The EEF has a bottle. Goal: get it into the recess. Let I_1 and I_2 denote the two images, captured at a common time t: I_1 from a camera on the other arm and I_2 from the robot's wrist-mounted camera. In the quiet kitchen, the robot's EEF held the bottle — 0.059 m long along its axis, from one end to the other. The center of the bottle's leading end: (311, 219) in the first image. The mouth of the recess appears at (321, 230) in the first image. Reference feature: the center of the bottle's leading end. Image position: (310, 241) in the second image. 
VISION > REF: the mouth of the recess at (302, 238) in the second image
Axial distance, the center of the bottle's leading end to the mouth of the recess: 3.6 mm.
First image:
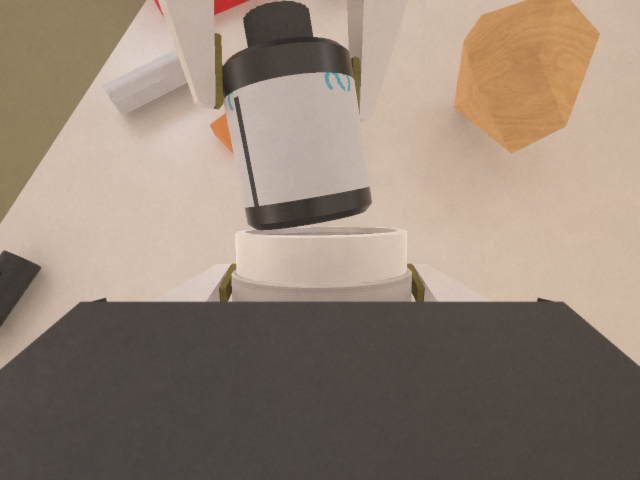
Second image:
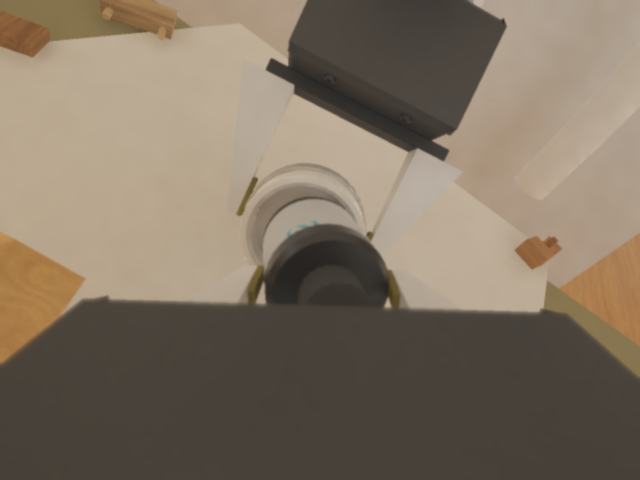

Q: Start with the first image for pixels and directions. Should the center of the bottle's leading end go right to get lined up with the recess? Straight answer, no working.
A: yes
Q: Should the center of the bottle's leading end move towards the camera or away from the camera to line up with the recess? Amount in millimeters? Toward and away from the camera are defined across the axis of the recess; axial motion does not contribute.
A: away, 2 mm
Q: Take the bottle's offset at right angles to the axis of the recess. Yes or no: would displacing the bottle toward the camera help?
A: No
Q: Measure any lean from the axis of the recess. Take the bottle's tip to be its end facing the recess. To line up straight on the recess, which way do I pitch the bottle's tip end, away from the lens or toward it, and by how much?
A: Toward the lens, 4°
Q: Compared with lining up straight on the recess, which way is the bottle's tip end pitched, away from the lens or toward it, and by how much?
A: Away from the lens, 4°
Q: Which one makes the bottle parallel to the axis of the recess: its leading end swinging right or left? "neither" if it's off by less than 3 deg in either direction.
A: left
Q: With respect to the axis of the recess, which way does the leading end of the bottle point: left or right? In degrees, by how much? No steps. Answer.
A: right, 9 deg
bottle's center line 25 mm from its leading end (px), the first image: (296, 136)
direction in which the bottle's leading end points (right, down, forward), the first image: [0.17, 0.98, 0.14]
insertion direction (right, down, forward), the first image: [0.01, 1.00, 0.08]
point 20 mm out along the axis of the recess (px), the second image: (298, 256)
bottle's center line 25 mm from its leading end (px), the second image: (319, 265)
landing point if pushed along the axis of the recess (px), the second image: (310, 238)
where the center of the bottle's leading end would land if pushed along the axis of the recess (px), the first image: (311, 230)
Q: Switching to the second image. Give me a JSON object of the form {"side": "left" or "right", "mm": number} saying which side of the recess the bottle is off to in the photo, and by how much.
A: {"side": "right", "mm": 3}
